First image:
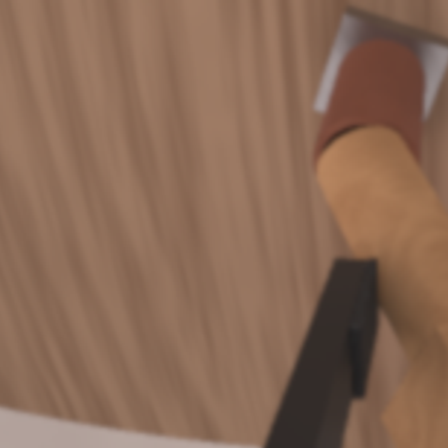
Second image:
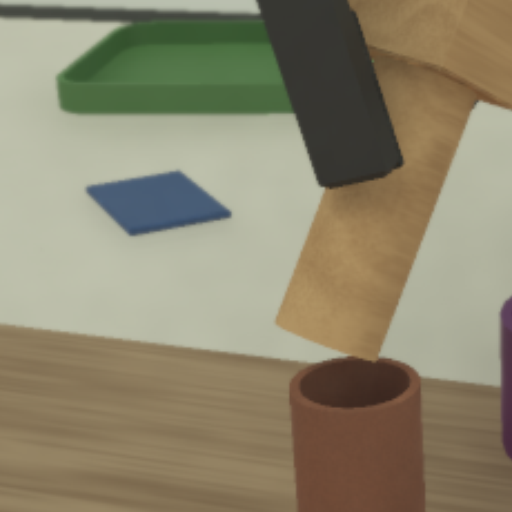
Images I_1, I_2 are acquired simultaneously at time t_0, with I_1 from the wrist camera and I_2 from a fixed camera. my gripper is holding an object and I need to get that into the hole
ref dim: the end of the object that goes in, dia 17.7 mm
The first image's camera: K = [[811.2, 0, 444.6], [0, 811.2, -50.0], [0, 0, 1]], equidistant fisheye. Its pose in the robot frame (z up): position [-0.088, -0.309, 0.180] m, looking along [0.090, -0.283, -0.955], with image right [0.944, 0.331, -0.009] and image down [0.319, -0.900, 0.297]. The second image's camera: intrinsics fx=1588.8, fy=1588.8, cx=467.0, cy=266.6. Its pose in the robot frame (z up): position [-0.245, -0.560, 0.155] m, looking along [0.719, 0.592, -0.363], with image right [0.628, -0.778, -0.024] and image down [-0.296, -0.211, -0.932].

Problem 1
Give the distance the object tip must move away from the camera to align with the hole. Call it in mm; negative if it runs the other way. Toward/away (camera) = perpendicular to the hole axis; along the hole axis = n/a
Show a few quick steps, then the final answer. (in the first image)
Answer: The first image: tip at (360, 162), hole at (366, 164)
The second image: tip at (325, 341), hole at (354, 383)
Let g be the gap along the axis, d the offset away from the first image's camera, and s the offset to the right in the first image
s ≈ -1.1 mm
In the first image it looks -0.2 mm out along the axis: 0.54 g + 0.84 d + 0.01 s = -0.2
In the second image it looks 7.0 mm out along the axis: 0.9 g - 0.25 d + 0.35 s = 7.0
Solving: g = 6.9 mm, d = -4.7 mm
Answer: 4.7
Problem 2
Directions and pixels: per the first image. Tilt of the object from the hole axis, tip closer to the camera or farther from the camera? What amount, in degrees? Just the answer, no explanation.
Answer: closer, 10°
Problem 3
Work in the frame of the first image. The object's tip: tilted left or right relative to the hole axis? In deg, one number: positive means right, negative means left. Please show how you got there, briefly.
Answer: Tip at (360, 162)
30 mm back along its center line: (428, 282)
If it were straight, that would be at (342, 262)
The difference has a component of 90.3 px right
At about 6.27 px/mm, that's 90.3 / 6.27 = 14.4 mm
Its rear end leans asin(14.4 / 30) = 29° that way, so its tip points left
Answer: -29
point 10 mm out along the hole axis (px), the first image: (361, 192)
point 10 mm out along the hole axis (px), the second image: (351, 326)
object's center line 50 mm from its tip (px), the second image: (434, 54)
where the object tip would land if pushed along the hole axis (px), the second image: (327, 379)
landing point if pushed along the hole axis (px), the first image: (364, 143)
